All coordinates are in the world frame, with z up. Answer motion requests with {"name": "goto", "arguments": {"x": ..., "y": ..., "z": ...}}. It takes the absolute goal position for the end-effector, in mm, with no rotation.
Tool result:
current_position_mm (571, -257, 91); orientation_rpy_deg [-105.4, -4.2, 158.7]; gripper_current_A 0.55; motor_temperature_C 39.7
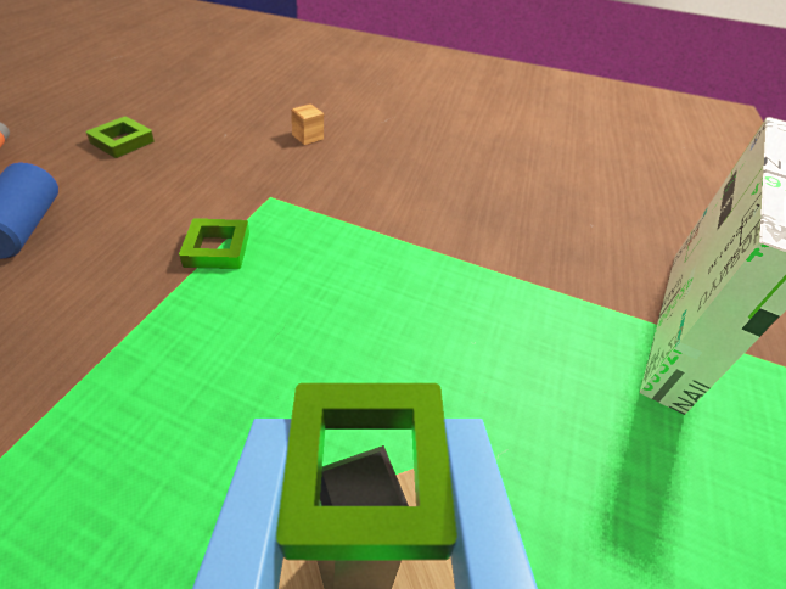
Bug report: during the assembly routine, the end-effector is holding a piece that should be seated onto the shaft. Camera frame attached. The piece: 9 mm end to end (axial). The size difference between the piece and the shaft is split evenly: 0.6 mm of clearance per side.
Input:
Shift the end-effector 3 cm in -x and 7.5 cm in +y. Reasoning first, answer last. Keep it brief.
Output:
Now at (571, -257, 91)
Move by (-30, 75, 0)
x: 571 - 30 = 541
y: -257 + 75 = -182
z: 91 + 0 = 91
Final answer: {"name": "goto", "arguments": {"x": 541, "y": -182, "z": 91}}
